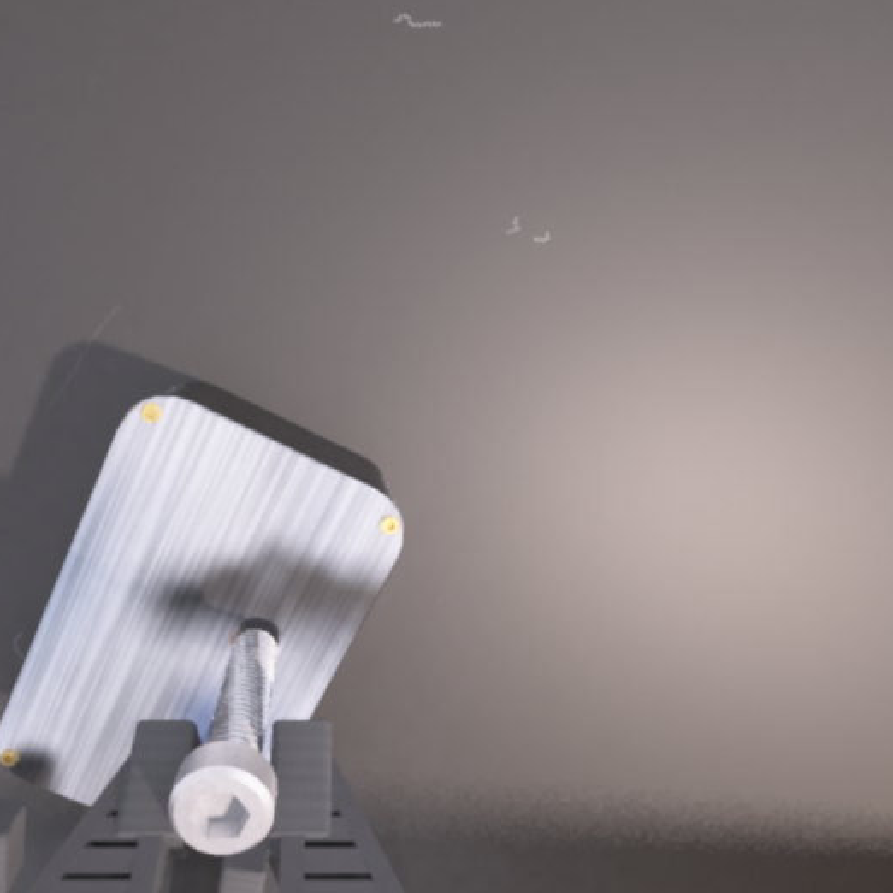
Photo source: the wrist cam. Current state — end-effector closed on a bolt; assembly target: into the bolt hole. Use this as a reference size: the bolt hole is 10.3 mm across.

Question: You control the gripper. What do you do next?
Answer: It's lined up and straight, so guide it straight in.
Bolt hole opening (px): (256, 640)
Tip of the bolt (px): (255, 648)
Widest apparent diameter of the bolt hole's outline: 45 px
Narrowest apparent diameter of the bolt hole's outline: 41 px
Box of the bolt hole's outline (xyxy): [234, 619, 279, 660]
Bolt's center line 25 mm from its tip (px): (241, 712)
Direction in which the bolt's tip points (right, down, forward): [0.00, -0.27, 0.96]
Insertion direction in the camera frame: [0.00, -0.28, 0.96]
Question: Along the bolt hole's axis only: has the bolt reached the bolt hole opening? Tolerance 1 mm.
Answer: No
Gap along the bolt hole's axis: 4 mm
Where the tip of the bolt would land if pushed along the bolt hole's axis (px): (257, 640)
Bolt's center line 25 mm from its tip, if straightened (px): (241, 713)
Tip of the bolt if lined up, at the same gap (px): (254, 648)
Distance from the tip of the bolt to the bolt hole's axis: 0 mm
